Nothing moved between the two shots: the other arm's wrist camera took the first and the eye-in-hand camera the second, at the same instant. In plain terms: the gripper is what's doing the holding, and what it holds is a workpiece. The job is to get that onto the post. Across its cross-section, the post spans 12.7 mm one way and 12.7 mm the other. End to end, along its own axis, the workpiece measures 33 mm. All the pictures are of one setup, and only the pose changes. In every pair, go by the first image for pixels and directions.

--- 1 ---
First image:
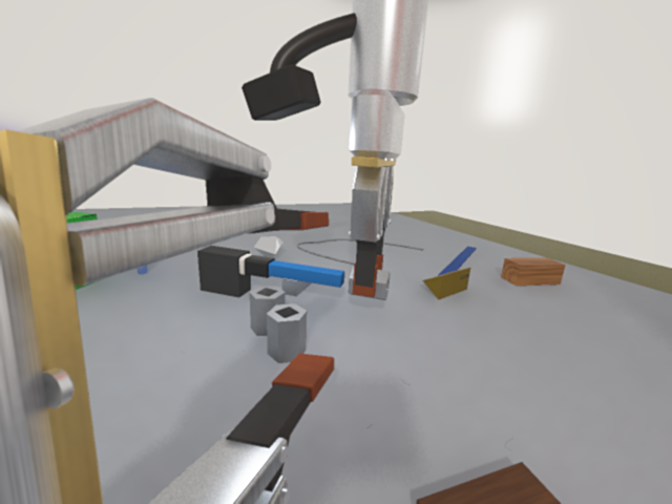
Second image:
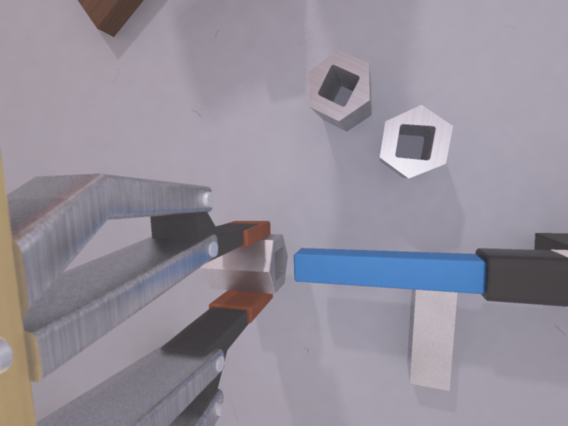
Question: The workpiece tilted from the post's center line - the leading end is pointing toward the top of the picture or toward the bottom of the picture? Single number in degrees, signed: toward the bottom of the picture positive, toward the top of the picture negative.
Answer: 0

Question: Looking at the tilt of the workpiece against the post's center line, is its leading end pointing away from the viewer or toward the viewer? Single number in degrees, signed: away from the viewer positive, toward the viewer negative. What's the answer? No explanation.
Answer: 0

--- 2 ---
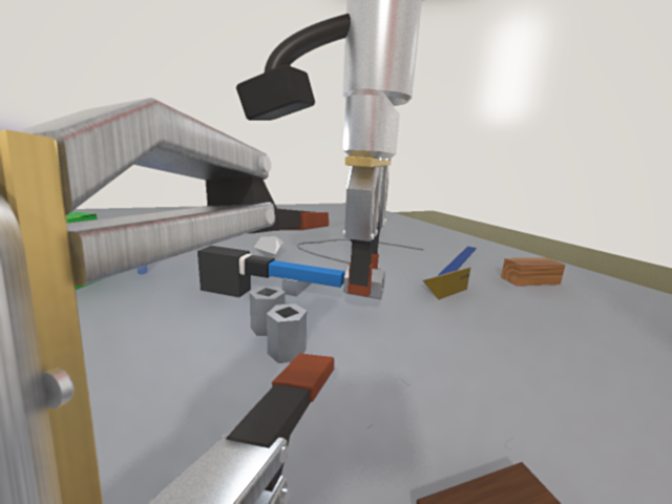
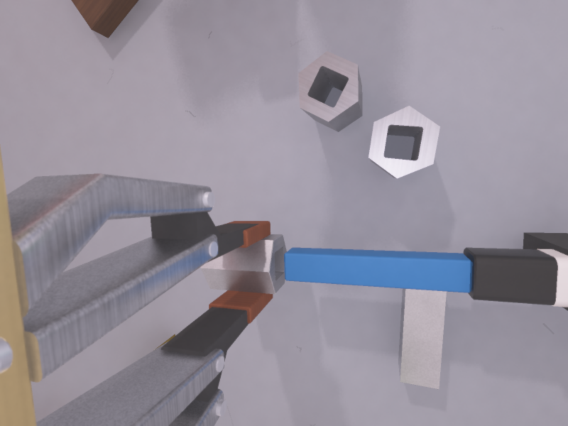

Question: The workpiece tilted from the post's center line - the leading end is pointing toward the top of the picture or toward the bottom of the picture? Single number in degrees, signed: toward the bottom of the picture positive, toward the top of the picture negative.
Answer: 0

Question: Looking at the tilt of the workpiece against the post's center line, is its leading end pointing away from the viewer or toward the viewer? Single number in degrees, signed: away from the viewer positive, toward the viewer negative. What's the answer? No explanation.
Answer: 0

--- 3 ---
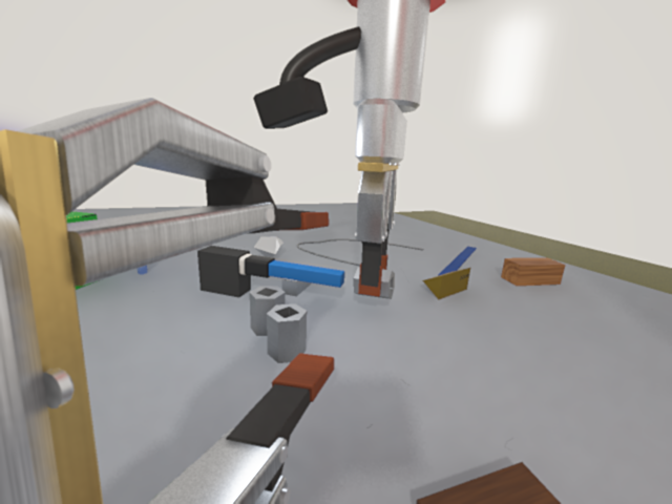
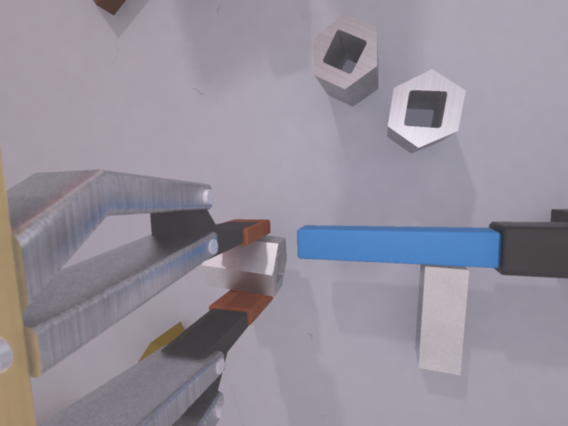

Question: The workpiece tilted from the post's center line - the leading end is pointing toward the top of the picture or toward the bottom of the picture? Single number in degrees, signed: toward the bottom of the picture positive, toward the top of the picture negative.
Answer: 2

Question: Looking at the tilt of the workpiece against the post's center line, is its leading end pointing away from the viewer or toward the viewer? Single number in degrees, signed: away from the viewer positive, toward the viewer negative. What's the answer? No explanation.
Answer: 8

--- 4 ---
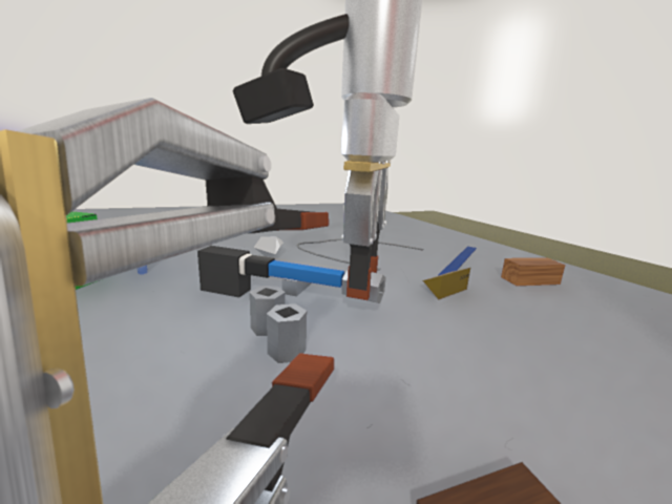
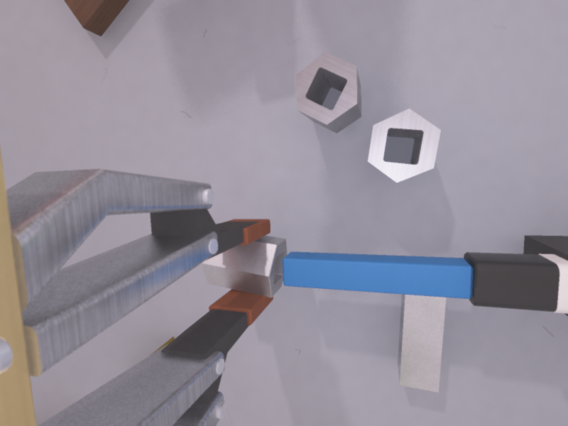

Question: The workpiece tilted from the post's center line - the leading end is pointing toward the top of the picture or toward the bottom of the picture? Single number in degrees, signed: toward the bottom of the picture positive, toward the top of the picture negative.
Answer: -3

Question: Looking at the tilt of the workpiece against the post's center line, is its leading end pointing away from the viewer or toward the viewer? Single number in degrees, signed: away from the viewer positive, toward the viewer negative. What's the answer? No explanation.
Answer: 7
